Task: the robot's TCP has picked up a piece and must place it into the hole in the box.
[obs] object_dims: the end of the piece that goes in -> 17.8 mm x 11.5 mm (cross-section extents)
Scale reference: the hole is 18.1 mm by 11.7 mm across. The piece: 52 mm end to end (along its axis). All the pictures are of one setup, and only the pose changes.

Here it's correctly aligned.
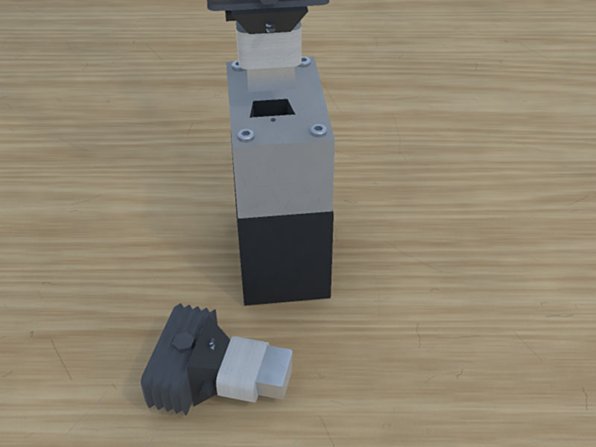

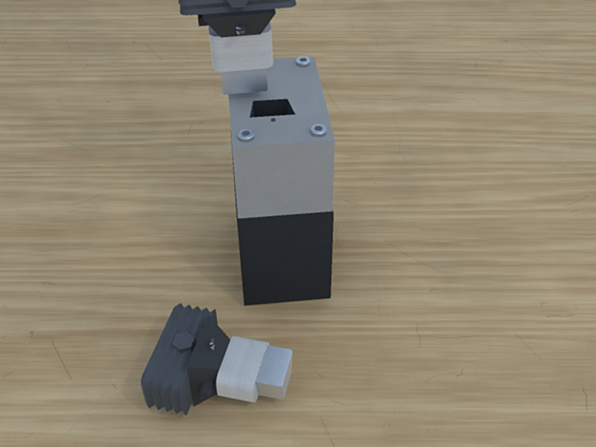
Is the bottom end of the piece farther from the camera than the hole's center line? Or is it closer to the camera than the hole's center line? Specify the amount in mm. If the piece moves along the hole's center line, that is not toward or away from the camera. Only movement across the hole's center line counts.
farther, 10 mm

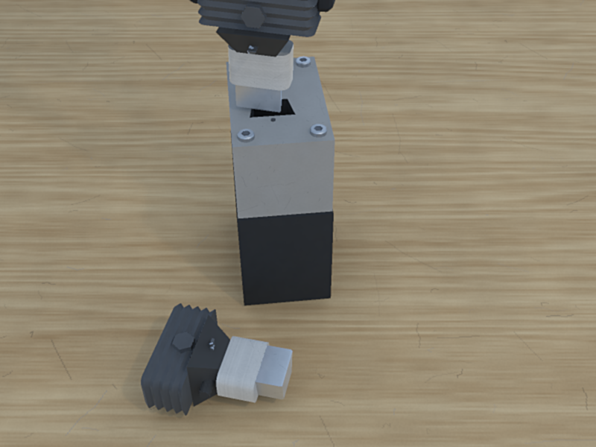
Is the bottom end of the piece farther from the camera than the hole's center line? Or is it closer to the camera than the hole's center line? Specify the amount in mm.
farther, 1 mm

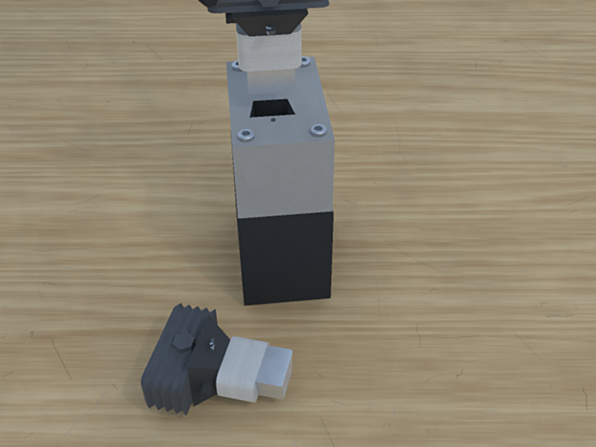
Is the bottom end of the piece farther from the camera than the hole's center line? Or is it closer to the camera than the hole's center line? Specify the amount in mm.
0 mm

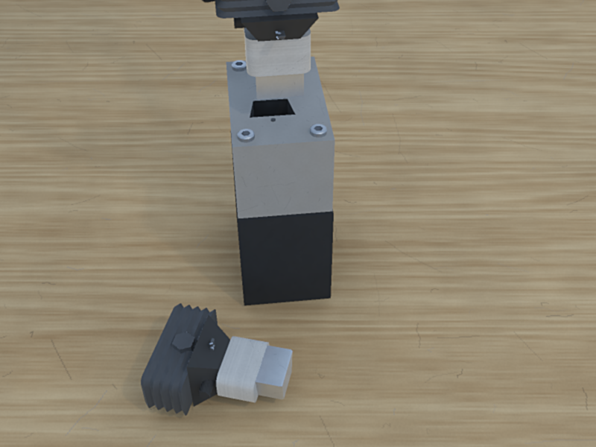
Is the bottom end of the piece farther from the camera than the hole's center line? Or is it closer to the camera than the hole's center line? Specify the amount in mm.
closer, 5 mm

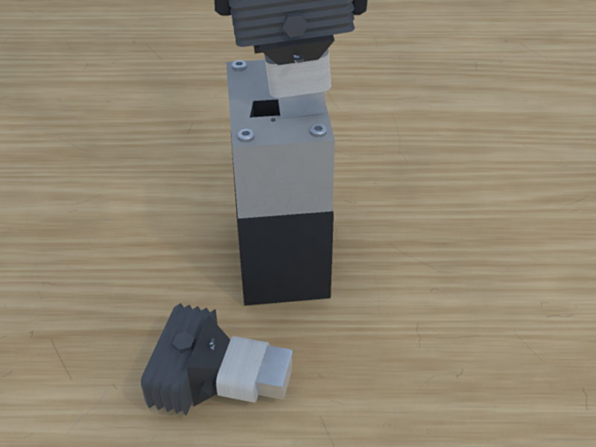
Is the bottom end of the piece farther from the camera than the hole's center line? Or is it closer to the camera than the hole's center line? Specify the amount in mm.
closer, 2 mm

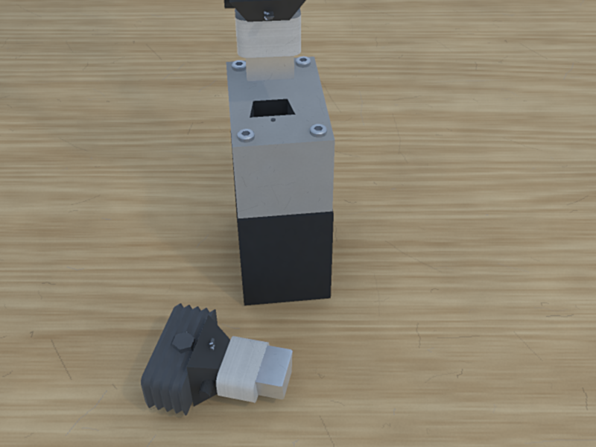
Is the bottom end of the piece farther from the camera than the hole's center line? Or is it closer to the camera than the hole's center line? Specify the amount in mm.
0 mm

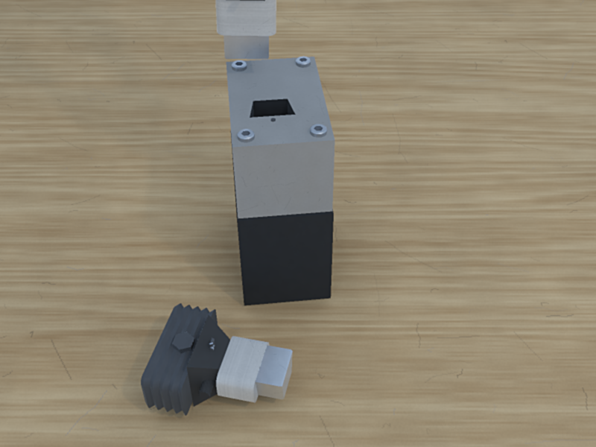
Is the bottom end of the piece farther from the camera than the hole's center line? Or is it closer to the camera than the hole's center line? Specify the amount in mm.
farther, 25 mm
